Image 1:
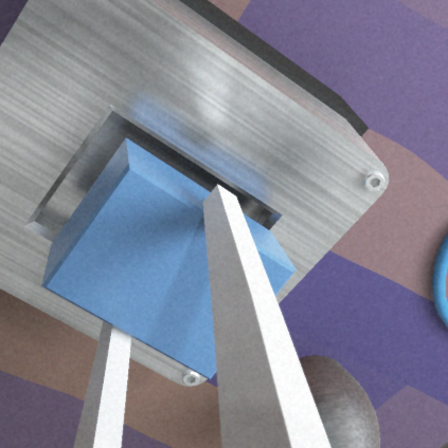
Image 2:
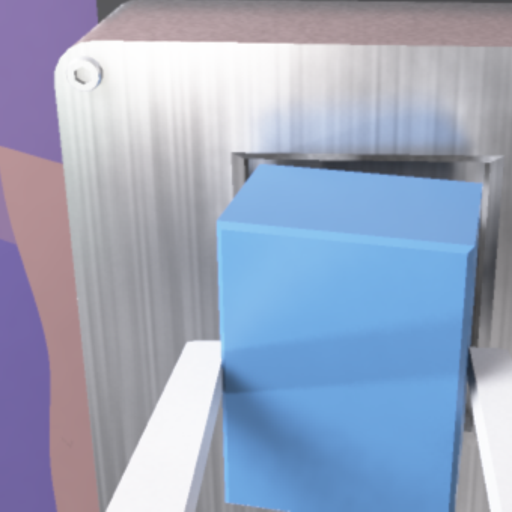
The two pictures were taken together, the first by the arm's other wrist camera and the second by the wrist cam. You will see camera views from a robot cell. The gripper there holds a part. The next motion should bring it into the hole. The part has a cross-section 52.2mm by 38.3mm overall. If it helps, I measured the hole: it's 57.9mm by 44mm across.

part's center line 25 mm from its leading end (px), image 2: (339, 385)

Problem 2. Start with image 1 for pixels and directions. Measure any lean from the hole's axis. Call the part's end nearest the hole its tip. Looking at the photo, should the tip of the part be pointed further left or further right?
It should be pointed further right.
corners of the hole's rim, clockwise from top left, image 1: (112, 112), (273, 216), (188, 313), (32, 224)
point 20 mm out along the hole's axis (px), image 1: (151, 258)
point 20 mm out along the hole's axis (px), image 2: (365, 369)
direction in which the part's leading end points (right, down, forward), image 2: [0.18, -0.34, 0.92]
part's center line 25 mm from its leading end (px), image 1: (171, 277)

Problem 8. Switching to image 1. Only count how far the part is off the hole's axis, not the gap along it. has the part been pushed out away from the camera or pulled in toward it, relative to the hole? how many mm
pushed out away from the camera, 2.1 mm

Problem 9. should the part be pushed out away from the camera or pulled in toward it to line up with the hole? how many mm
pulled in toward the camera, 2.1 mm
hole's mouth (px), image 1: (152, 220)
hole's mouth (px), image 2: (364, 308)
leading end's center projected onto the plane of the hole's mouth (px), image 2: (365, 291)
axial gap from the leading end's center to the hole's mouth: 5.5 mm
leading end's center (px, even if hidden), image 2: (365, 305)
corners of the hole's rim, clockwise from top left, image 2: (242, 163), (492, 166), (473, 438), (251, 434)
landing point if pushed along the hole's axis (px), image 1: (162, 226)

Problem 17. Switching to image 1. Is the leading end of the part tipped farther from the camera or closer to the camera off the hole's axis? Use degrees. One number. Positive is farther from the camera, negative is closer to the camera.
8

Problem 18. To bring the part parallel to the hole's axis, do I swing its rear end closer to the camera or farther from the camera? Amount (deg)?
farther, 8 deg
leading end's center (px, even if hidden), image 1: (162, 236)
